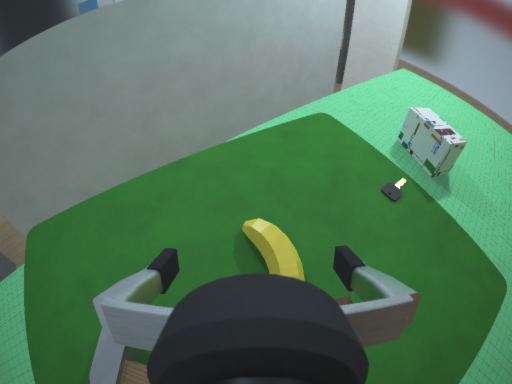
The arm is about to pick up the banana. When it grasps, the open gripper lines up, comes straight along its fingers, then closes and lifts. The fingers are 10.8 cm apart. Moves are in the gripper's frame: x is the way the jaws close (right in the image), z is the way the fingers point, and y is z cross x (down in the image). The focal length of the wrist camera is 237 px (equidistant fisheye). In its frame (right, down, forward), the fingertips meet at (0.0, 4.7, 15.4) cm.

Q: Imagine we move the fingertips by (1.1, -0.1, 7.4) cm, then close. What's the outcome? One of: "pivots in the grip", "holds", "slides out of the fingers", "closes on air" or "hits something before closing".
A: slides out of the fingers

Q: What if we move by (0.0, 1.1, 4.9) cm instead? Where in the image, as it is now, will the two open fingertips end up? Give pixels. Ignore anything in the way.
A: (195, 248) and (316, 246)

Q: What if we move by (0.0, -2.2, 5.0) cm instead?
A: (193, 212) and (317, 211)

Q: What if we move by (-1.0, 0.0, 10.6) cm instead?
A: (198, 219) and (295, 218)

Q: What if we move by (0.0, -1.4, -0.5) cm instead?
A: (173, 243) and (338, 241)
